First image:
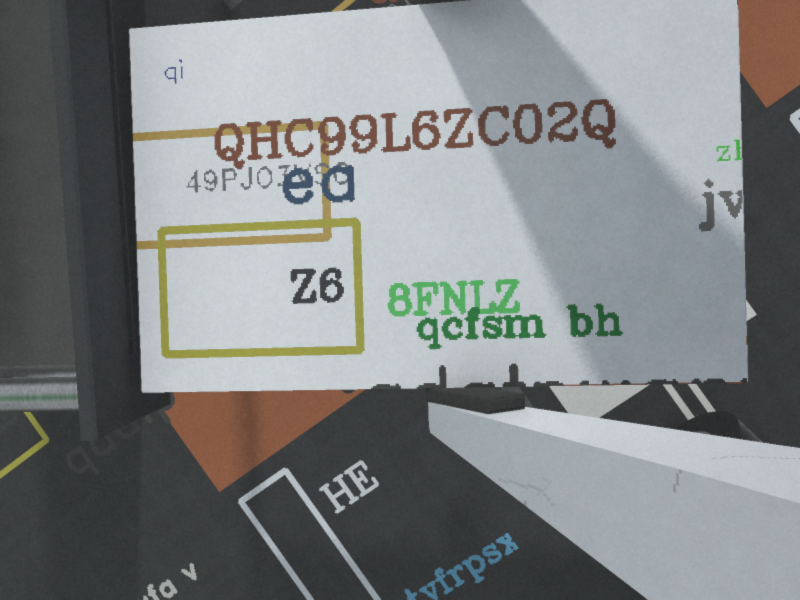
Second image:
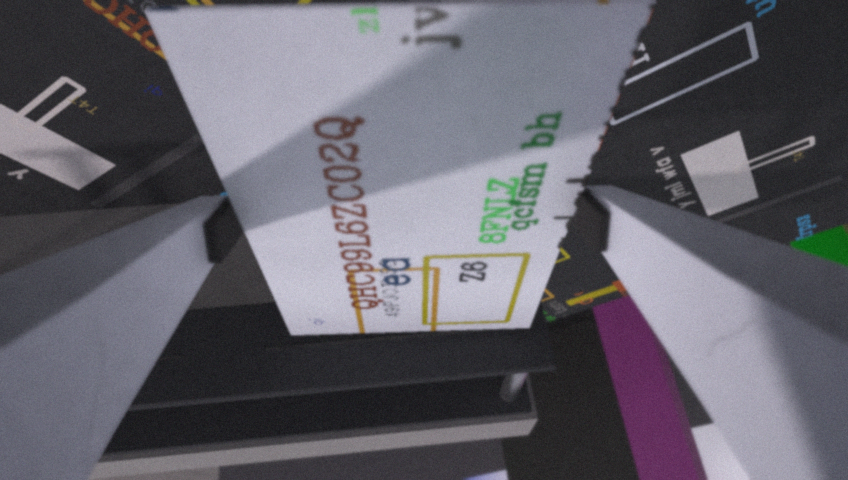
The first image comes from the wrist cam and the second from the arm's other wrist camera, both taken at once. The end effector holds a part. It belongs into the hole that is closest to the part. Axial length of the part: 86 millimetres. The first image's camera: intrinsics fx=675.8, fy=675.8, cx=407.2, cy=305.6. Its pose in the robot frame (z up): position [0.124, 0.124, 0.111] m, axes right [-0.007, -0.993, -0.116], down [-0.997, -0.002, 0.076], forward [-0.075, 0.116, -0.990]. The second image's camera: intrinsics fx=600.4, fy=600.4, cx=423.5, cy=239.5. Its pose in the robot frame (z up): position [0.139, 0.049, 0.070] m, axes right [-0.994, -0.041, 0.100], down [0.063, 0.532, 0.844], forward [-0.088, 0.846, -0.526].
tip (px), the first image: (136, 211)
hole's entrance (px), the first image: (119, 171)
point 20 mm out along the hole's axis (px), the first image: (249, 163)
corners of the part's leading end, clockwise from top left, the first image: (128, 38), (131, 40), (143, 382), (140, 383)
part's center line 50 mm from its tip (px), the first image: (472, 194)
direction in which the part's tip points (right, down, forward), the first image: [-0.99, 0.03, 0.12]
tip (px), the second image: (410, 329)
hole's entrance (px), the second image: (384, 336)
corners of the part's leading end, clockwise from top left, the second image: (297, 331), (522, 324), (523, 328), (297, 335)
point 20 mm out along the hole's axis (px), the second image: (380, 297)
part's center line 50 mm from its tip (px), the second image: (407, 201)
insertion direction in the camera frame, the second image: [-0.01, 0.53, 0.85]
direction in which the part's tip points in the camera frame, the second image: [-0.01, 0.53, 0.85]
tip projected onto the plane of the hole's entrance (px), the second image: (410, 333)
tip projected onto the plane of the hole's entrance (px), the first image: (123, 212)

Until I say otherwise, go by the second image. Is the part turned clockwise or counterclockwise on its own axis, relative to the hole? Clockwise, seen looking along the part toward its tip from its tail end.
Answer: clockwise

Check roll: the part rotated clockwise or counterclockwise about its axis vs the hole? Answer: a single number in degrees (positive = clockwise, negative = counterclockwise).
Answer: 3.6

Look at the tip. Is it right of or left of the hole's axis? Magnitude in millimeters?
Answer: right, 6.1 mm

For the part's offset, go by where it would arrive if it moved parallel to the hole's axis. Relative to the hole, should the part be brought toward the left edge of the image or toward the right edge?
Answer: It should be brought toward the left edge.

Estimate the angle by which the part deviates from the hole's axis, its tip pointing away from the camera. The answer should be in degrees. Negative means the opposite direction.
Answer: 0.0
